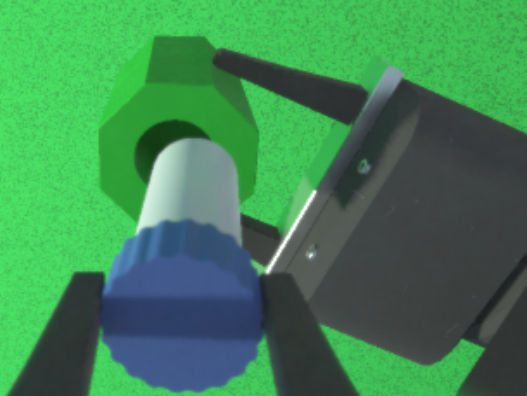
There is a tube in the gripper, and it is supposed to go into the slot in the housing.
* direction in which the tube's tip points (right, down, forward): [0.12, -0.34, 0.93]
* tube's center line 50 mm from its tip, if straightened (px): (201,287)
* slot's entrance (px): (174,158)
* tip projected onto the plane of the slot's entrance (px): (193,153)
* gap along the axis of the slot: 15.7 mm
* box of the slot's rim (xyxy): [133, 119, 215, 195]
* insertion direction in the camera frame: [0.05, -0.35, 0.94]
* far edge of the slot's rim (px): (175,195)
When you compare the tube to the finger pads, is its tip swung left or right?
right
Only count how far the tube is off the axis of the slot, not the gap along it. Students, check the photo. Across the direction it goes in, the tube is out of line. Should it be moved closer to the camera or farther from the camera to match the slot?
Farther
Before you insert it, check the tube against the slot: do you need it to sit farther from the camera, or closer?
Farther
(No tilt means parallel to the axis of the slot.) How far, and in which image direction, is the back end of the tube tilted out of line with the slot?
4° to the left
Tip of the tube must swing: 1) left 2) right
1
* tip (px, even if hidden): (194,175)
